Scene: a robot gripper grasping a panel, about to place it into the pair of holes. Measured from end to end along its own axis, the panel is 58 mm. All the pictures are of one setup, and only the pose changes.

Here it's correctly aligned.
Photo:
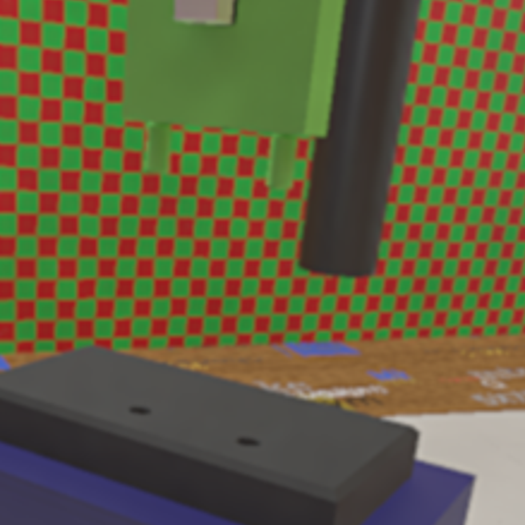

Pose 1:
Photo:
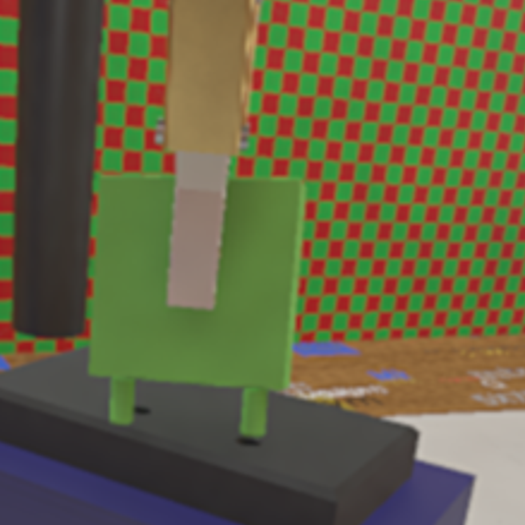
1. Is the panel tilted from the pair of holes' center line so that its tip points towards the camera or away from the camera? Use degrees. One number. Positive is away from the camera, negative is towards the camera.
-13.8
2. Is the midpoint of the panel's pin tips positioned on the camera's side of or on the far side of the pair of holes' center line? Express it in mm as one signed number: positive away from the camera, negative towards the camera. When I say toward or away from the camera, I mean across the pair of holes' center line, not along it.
-13.4
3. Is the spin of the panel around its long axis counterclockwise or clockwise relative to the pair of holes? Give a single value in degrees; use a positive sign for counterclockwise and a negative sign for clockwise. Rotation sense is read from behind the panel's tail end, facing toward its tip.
17.2

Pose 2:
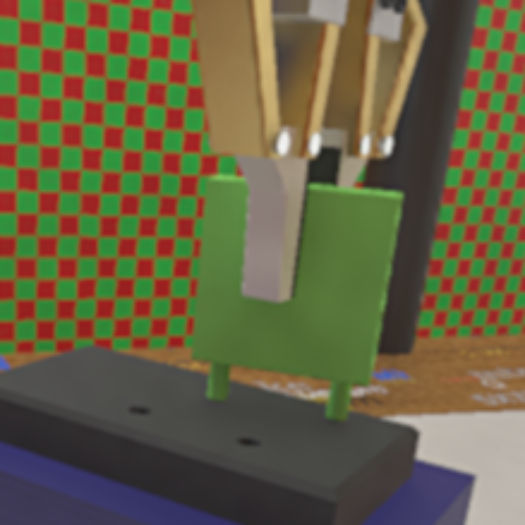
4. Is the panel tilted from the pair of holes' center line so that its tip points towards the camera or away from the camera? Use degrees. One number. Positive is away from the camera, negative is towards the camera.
0.0
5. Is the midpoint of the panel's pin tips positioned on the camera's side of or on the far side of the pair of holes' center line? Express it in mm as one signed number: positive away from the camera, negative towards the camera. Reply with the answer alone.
15.0
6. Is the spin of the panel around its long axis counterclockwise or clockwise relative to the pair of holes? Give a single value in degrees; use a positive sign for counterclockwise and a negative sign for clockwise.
15.2

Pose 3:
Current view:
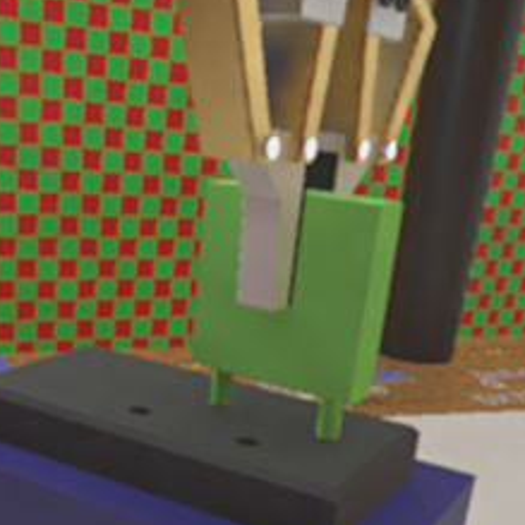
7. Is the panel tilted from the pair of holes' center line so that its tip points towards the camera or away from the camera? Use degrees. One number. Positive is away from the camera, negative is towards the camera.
0.0
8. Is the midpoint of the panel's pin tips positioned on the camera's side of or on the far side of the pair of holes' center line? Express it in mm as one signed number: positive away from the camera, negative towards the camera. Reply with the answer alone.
6.7
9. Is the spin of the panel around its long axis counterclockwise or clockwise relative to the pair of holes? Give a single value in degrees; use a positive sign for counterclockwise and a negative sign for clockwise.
-5.2

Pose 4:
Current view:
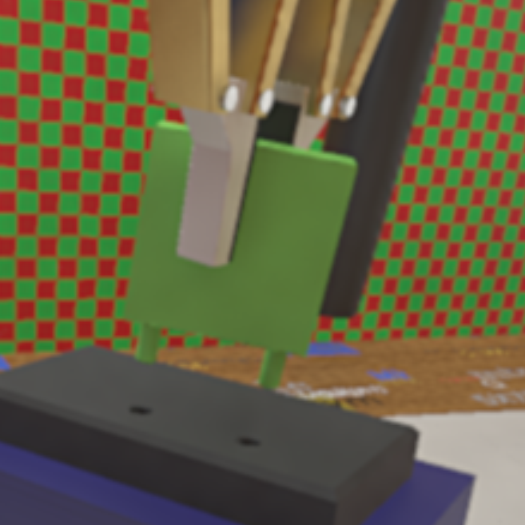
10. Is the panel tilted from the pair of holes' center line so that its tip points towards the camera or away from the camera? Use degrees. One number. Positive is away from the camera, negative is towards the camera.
4.3
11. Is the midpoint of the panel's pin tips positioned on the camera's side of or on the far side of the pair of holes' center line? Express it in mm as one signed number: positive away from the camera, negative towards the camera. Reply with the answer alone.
8.0
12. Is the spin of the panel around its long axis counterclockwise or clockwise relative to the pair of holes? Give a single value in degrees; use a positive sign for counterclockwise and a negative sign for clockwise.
27.2

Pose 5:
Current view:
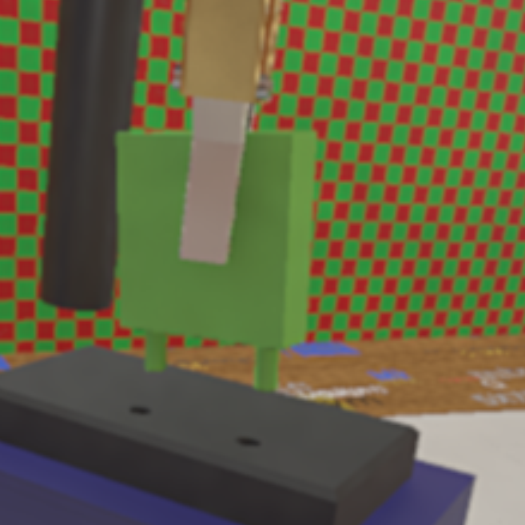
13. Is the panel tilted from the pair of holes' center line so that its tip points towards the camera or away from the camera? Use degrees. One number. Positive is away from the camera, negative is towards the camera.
-1.9
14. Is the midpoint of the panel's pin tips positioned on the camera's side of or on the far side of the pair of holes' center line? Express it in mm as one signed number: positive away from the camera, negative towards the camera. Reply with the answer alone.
-1.1
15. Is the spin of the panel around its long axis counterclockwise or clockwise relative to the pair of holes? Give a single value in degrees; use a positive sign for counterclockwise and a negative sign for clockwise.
-2.6

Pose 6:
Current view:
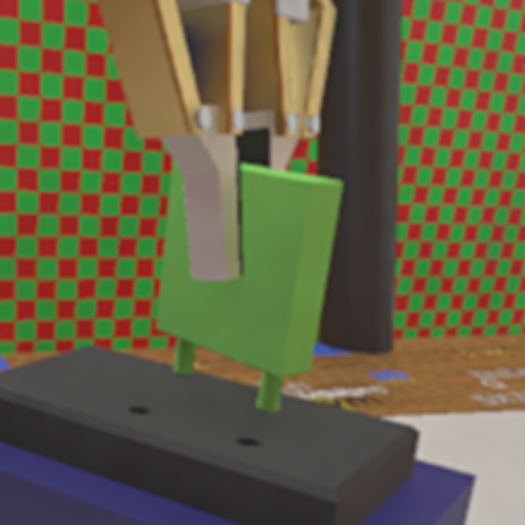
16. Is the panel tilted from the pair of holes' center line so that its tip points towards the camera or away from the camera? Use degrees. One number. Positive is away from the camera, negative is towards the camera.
0.8
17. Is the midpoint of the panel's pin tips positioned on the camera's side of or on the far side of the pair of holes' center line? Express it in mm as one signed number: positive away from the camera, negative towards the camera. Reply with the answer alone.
16.3
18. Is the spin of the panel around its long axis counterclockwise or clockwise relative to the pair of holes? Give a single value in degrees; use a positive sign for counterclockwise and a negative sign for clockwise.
-15.7

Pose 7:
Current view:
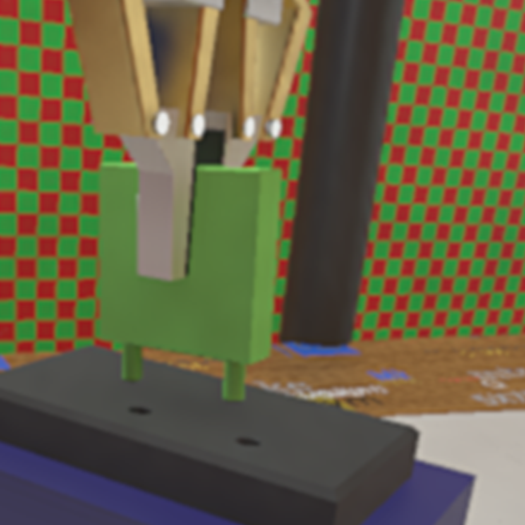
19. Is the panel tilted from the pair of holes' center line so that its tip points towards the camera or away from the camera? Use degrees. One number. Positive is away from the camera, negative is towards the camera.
-1.8
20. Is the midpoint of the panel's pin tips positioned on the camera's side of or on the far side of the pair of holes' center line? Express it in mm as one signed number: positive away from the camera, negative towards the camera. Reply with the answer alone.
16.8
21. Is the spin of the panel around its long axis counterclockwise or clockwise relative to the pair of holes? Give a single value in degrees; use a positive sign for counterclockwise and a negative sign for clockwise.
0.0
